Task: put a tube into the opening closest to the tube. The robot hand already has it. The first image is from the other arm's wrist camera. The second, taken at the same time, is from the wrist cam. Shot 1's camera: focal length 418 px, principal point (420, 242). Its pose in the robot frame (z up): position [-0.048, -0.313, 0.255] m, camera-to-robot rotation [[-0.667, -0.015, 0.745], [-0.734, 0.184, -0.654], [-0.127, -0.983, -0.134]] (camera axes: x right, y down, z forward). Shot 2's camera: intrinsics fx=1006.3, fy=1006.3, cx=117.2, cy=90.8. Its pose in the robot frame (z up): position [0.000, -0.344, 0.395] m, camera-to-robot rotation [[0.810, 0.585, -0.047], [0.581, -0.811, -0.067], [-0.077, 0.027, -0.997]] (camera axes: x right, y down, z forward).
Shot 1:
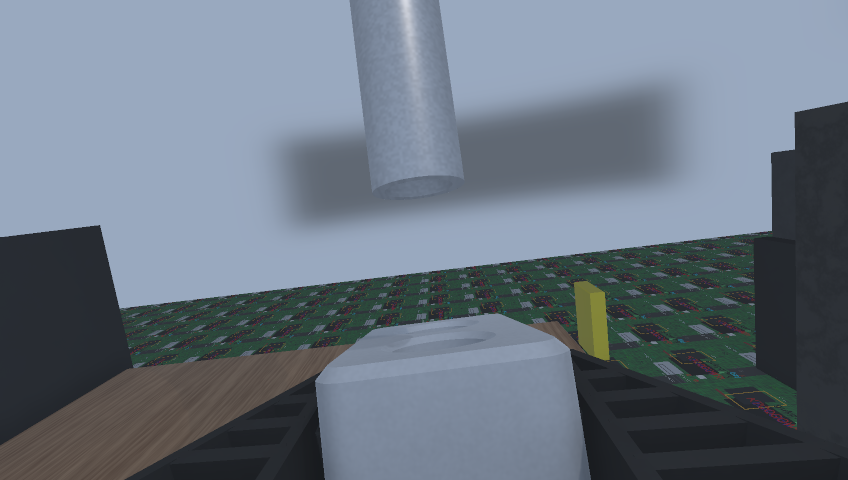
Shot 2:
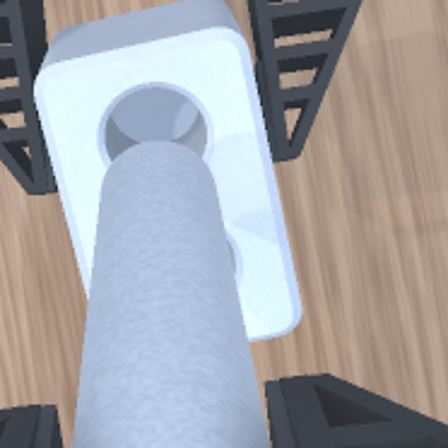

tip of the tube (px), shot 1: (418, 188)
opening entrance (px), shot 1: (438, 340)
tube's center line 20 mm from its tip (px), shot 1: (404, 80)
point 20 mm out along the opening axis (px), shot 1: (423, 224)
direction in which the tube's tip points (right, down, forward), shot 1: [0.13, 0.99, -0.10]
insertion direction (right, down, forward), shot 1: [0.13, 0.99, -0.10]
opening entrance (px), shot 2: (155, 139)
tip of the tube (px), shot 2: (158, 195)
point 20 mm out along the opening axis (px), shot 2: (157, 180)
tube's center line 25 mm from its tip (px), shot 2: (162, 272)
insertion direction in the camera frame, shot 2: [0.02, -0.26, 0.97]
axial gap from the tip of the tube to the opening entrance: 26.4 mm
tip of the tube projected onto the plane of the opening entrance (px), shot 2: (155, 139)
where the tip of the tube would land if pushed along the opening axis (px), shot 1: (438, 340)
